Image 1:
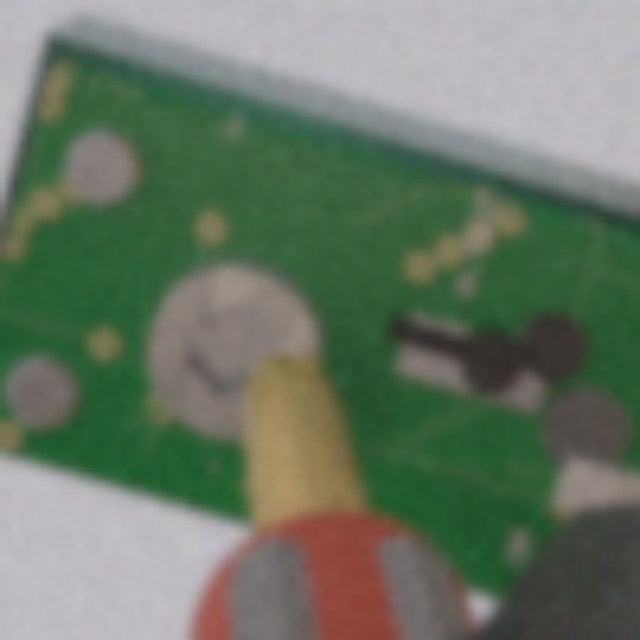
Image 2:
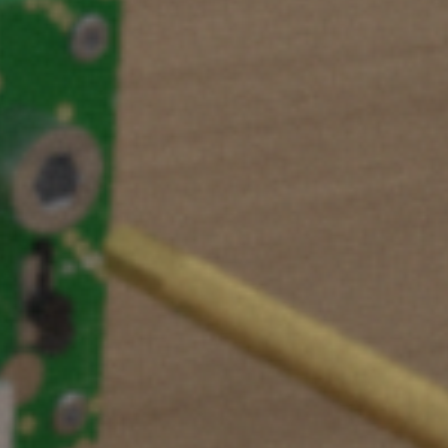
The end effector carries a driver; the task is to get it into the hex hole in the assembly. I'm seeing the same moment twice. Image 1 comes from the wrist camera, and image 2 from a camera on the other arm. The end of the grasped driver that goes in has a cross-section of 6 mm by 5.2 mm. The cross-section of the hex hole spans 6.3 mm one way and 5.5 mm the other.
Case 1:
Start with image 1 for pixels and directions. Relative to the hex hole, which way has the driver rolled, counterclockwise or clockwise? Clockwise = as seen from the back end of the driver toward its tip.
Clockwise
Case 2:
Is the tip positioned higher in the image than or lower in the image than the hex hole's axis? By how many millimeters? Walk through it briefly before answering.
Tip at [288, 391], hex hole at [233, 354]
Gap along the axis ≈ 10.5 mm
Pushed straight in, it lands at [291, 369]
Its miss has a component of 15.2 px down in the image
Scale that way ≈ 14.29 px/mm
Offset = 15.2 / 14.29 = 1.1 mm
So: Lower, 1.1 mm
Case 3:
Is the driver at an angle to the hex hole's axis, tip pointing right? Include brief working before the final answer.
Tip at [288, 391]
50 mm back along its center line: [310, 521]
If it were straight, that would be at [270, 529]
The difference has a component of 39.6 px right
At about 18.69 px/mm, that's 39.6 / 18.69 = 2.1 mm
Its back end leans asin(2.1 / 50) = 2° that way, so its tip points left
So: No
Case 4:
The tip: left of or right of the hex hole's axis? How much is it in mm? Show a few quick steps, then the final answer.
Tip at [288, 391], hex hole at [233, 354]
Gap along the axis ≈ 10.5 mm
Pushed straight in, it lands at [291, 369]
Its miss has a component of 57.8 px right
Scale that way ≈ 14.26 px/mm
Offset = 57.8 / 14.26 = 4.1 mm
So: Right, 4.1 mm
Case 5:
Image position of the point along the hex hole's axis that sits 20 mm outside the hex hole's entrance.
[222, 396]
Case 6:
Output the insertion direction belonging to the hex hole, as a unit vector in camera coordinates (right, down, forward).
[-0.01, -0.29, 0.96]
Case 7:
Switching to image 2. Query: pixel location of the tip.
[119, 248]
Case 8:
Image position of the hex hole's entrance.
[58, 180]
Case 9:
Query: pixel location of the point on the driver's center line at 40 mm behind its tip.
[405, 404]
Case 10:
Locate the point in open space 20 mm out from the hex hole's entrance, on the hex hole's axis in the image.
[181, 240]
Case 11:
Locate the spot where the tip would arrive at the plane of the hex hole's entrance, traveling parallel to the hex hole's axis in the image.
[57, 217]
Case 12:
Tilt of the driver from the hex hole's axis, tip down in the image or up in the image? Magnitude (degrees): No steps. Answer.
Up, 1°
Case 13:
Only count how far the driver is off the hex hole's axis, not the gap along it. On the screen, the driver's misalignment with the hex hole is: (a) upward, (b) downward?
(b) downward
